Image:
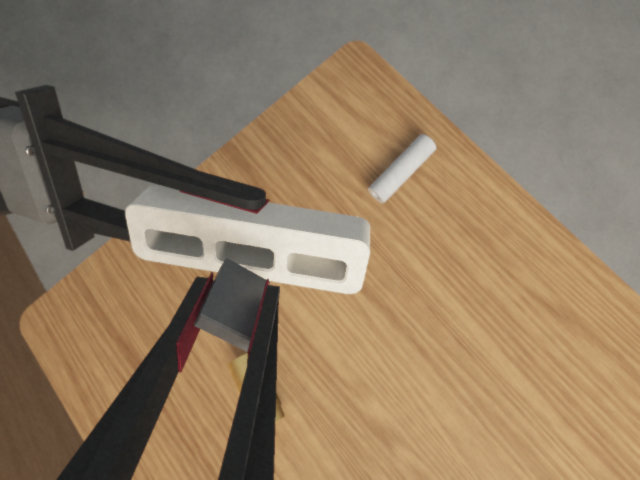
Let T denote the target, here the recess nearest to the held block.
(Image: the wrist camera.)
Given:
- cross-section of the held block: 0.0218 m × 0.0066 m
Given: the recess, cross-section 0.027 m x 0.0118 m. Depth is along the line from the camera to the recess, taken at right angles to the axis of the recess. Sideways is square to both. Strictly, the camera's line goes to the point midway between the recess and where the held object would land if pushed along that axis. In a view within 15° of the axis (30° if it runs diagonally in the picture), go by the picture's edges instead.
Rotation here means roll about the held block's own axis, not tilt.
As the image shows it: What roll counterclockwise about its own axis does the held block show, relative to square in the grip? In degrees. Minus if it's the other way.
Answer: -27
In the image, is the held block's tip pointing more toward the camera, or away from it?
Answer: away
